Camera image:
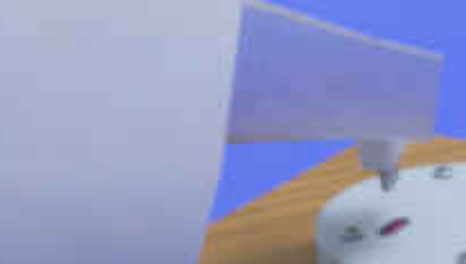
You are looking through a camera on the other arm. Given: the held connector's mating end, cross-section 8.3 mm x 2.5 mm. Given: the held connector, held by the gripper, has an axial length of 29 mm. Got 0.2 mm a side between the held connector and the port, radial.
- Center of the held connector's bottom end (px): [391, 184]
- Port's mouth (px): [394, 226]
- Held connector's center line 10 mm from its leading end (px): [383, 144]
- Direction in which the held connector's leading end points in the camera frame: [0.14, 0.88, 0.46]
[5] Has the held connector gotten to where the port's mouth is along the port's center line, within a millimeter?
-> No
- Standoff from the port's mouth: 9.1 mm
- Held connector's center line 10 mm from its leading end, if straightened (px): [387, 143]
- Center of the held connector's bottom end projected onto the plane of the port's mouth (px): [394, 220]
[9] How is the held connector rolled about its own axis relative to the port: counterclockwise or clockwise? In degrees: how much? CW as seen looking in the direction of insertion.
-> Unclear from this view: probably between 2° counterclockwise and 31° counterclockwise. A closer look or another angle would help.
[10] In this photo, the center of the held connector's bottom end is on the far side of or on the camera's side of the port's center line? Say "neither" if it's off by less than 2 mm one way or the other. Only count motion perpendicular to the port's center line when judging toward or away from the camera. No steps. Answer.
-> Far side
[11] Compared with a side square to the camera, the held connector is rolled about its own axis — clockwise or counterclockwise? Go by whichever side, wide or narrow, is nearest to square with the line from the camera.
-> Clockwise
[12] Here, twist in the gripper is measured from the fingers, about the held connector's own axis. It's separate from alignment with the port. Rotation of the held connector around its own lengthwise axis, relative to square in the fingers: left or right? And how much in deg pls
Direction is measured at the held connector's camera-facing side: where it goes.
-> Hard to tell from this view: probably between 6° left and 24° right. A closer look or another angle would help.
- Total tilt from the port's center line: 6°
